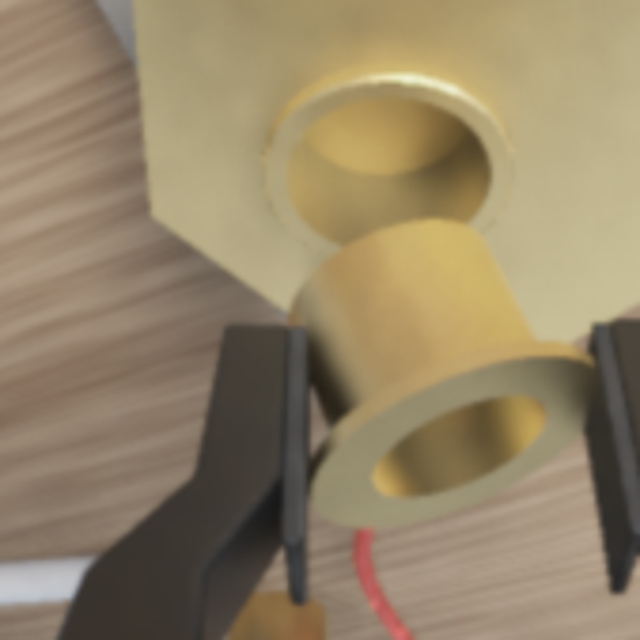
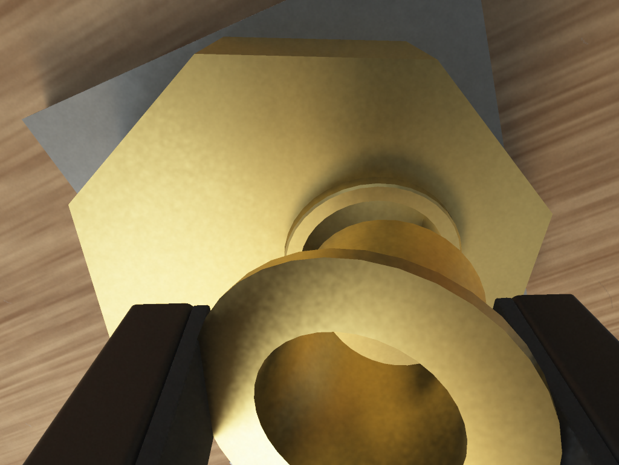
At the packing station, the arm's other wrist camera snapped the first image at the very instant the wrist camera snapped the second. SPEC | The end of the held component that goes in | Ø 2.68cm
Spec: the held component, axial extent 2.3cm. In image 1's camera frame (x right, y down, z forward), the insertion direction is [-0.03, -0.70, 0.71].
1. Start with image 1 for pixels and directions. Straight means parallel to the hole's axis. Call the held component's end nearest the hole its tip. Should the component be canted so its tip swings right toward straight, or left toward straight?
Right
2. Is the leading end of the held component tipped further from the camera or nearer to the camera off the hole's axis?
Nearer
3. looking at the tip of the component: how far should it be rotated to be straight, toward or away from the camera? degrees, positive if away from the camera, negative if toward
+10°
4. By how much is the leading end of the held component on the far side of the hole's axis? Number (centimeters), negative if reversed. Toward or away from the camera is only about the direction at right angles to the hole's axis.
0.4
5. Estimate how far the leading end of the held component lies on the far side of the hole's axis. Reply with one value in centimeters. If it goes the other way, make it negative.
0.4
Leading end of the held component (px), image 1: (391, 292)
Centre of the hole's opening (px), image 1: (389, 180)
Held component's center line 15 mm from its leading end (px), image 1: (435, 391)
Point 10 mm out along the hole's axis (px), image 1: (391, 232)
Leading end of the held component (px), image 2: (388, 305)
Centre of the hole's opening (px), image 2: (372, 265)
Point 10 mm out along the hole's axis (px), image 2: (380, 300)
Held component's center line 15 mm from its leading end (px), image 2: (368, 371)
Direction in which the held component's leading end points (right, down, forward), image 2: [0.32, -0.35, 0.88]
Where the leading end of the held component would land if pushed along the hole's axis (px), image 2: (374, 245)
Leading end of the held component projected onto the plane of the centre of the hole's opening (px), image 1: (387, 205)
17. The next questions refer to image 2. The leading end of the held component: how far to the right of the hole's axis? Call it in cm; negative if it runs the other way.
0.1
